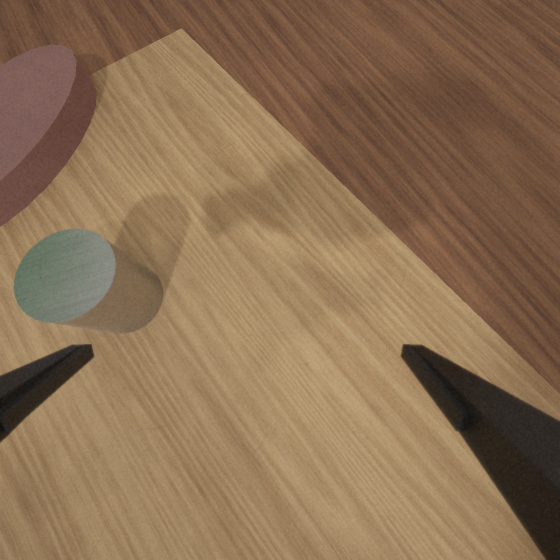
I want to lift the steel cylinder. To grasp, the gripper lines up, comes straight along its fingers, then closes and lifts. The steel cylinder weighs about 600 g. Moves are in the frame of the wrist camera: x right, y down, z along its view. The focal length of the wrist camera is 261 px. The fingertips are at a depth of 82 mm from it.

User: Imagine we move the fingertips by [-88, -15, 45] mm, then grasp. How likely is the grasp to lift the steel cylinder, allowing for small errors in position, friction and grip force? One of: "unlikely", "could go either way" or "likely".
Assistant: likely

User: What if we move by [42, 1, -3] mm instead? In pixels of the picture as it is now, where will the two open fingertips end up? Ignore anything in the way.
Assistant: [224, 356] and [542, 356]

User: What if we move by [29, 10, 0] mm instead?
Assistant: [186, 380] and [493, 380]
